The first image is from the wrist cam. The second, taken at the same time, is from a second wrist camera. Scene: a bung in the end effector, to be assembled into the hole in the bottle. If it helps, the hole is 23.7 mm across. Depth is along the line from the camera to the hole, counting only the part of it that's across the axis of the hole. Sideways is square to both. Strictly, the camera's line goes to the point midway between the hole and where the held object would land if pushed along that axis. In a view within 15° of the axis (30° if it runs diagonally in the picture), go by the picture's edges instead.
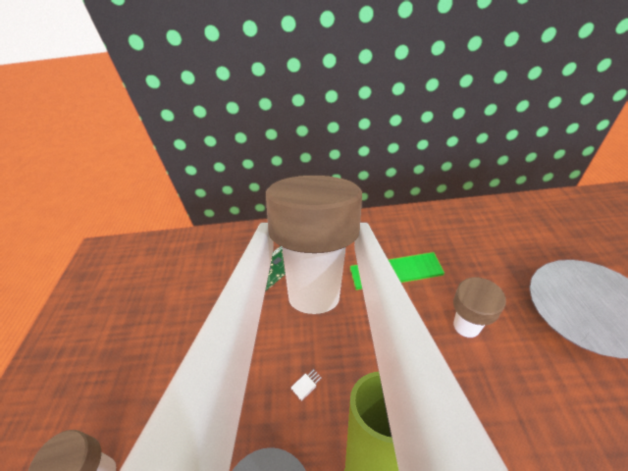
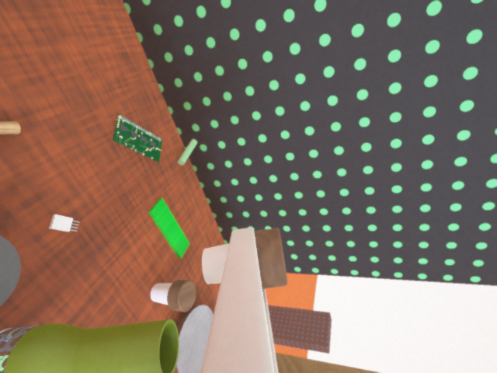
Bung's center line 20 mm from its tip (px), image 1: (313, 252)

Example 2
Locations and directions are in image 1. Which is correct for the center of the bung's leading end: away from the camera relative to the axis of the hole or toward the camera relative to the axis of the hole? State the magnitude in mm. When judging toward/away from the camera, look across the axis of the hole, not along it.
25.1 mm away

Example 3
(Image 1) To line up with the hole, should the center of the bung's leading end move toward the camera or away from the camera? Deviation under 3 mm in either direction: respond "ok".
Toward
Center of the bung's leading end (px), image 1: (313, 297)
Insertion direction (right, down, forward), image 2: [-0.99, 0.15, 0.08]
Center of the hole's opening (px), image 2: (169, 347)
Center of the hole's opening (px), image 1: (390, 403)
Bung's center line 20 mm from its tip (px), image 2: (241, 261)
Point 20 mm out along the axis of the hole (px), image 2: (206, 343)
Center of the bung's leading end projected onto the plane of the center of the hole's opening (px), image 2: (168, 270)
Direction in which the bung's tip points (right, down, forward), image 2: [-0.99, 0.15, 0.08]
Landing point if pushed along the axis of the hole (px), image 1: (313, 341)
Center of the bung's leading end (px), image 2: (206, 265)
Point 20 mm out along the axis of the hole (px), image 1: (396, 361)
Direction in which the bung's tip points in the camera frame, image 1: [0.00, 0.89, 0.45]

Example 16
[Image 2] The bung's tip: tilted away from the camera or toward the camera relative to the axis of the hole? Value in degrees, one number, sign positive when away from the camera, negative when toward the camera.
0

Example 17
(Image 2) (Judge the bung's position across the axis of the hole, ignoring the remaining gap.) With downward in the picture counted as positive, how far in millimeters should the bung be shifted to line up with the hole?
+39.1 mm

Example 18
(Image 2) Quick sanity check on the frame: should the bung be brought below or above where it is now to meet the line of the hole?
Below
